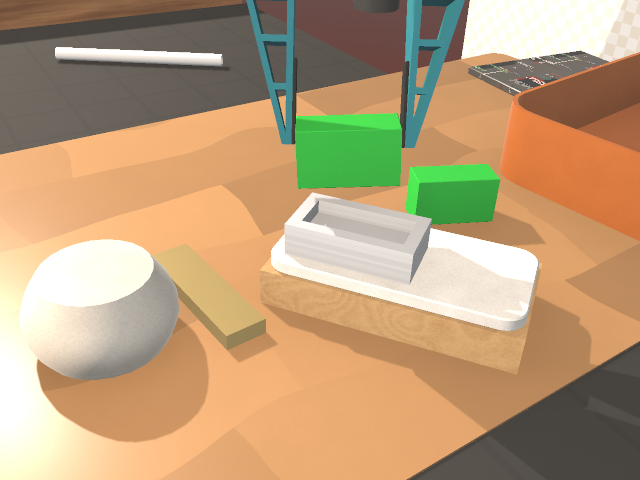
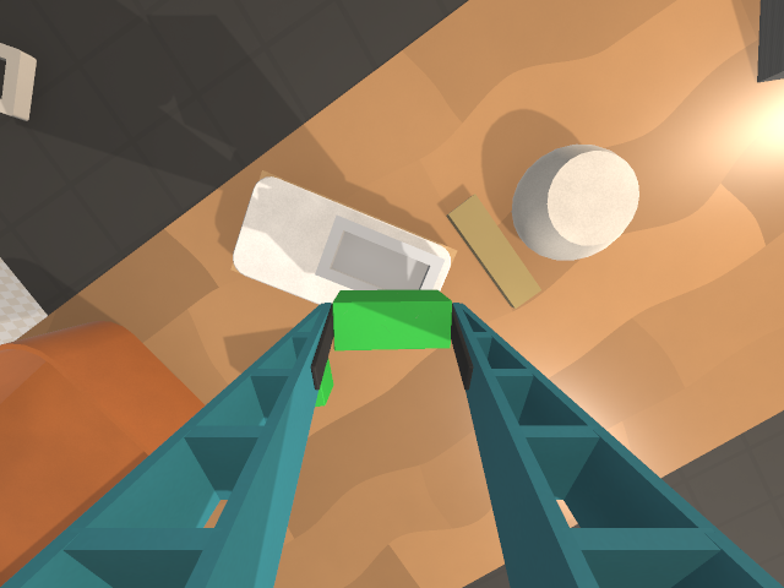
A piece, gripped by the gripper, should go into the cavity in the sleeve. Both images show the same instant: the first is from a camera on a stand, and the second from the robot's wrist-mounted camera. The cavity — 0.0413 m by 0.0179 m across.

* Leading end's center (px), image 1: (348, 178)
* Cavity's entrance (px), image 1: (359, 221)
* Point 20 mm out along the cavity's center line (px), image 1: (362, 175)
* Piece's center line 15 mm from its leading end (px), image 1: (347, 143)
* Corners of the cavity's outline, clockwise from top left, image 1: (318, 200), (416, 222), (403, 244), (301, 220)
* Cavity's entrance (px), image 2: (379, 267)
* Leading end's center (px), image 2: (389, 309)
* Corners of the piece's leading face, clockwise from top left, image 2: (340, 290), (437, 289), (436, 328), (341, 329)
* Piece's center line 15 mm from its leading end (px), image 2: (391, 319)
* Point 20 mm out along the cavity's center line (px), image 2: (377, 270)
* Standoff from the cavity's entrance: 0.98 cm
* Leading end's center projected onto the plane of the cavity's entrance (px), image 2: (389, 305)
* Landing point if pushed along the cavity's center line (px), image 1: (347, 199)

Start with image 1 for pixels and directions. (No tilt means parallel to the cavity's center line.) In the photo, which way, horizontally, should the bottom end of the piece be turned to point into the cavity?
Left

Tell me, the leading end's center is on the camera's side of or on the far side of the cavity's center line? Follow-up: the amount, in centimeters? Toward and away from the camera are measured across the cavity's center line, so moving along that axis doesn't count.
1.68 cm to the far side

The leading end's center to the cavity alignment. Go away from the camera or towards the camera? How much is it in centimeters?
1.68 cm towards

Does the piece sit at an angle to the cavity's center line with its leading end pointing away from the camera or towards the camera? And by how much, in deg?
1 deg towards

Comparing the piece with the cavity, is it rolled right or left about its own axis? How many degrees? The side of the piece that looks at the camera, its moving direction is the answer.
22 deg right

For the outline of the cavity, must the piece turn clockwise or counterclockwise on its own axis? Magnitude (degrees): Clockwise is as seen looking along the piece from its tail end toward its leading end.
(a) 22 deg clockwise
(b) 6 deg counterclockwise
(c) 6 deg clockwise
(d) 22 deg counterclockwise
a

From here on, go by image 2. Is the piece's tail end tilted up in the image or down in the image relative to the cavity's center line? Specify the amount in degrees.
2 deg down
